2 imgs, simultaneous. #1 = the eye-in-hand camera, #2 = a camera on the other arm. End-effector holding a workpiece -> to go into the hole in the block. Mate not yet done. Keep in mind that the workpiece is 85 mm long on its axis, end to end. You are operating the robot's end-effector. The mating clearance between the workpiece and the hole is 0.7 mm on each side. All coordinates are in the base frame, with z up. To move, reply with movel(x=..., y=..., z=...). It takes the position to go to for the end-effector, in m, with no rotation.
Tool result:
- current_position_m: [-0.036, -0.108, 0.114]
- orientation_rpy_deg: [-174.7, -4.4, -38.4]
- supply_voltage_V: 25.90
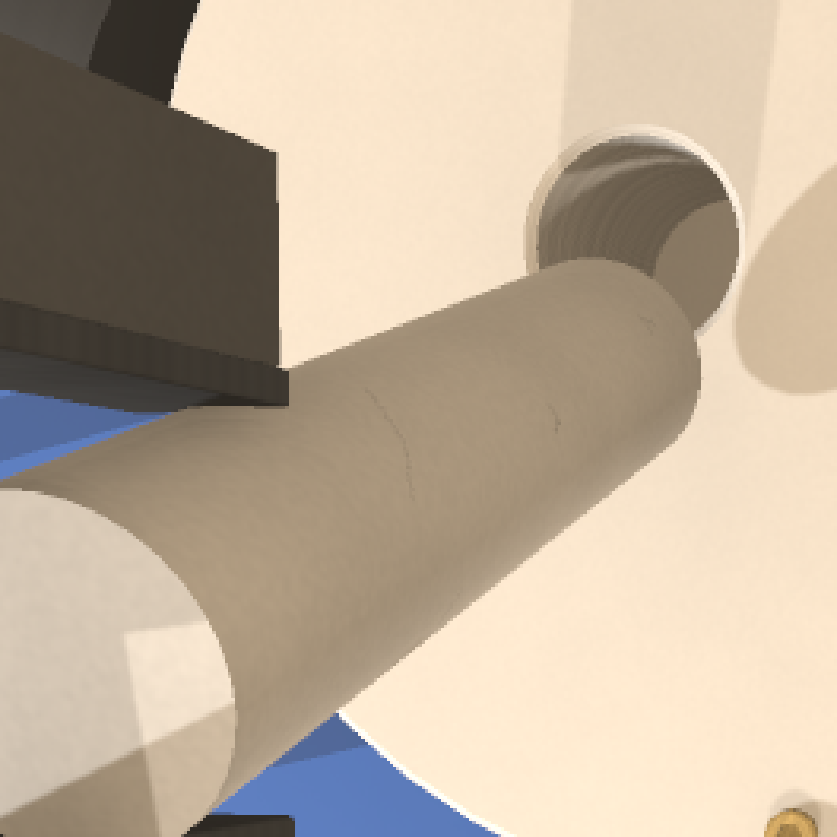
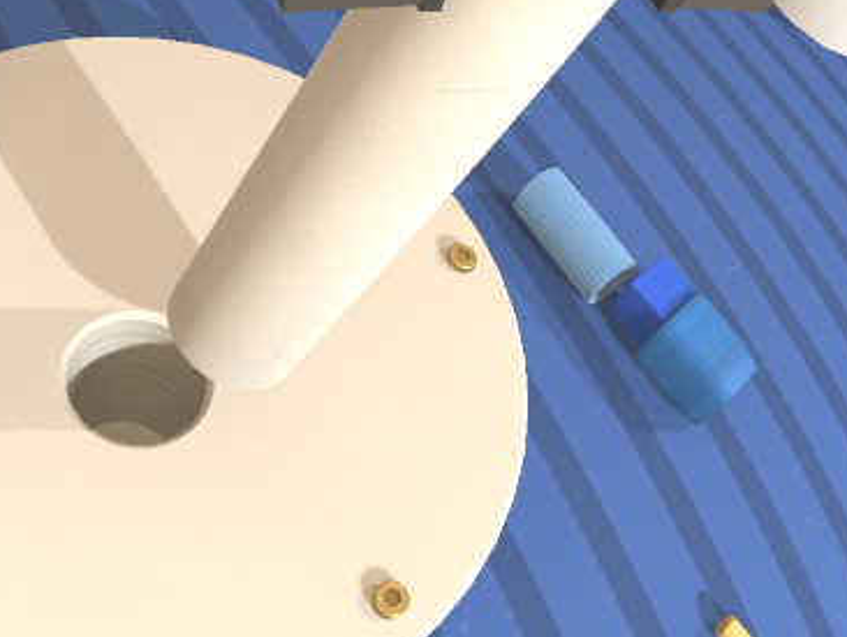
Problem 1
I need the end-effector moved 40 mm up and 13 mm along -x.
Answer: movel(x=-0.049, y=-0.108, z=0.154)
